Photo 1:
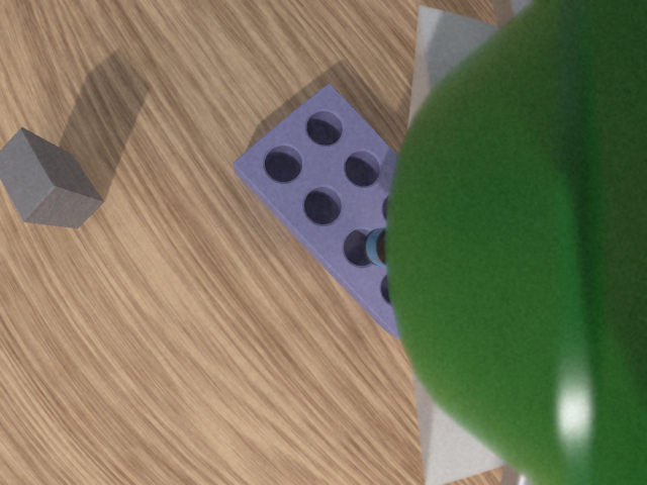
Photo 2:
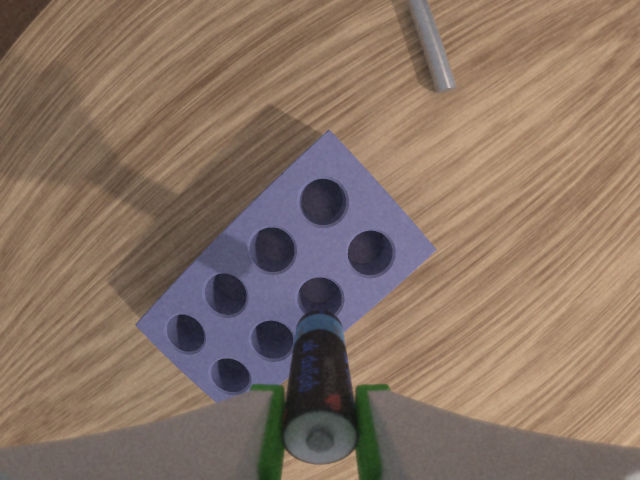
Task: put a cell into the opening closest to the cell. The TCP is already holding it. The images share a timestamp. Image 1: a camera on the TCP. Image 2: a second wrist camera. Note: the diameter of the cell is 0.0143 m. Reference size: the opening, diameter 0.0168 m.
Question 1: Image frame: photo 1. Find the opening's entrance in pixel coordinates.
(362, 247)
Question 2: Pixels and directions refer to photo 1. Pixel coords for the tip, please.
(380, 247)
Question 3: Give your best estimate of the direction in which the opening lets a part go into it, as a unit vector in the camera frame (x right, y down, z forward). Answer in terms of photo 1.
[-0.18, 0.02, 0.98]
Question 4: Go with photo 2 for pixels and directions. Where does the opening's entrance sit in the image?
(319, 299)
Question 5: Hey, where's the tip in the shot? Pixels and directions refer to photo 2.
(319, 331)
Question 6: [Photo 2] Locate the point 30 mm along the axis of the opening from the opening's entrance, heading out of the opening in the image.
(319, 331)
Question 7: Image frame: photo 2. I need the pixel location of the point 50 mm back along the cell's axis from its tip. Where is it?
(320, 439)
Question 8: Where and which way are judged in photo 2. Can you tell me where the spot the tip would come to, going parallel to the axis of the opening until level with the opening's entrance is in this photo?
(319, 301)
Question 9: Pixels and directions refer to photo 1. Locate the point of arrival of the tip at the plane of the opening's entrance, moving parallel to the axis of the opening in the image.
(360, 247)
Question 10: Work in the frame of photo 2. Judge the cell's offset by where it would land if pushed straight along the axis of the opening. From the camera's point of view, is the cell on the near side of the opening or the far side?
The far side.
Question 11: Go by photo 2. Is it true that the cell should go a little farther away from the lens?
No
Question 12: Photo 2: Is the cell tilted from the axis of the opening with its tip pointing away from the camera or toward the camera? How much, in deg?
0°
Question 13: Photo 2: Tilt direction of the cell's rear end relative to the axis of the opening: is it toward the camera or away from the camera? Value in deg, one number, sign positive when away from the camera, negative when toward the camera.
0
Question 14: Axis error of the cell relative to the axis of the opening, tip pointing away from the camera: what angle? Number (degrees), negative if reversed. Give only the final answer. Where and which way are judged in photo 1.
0
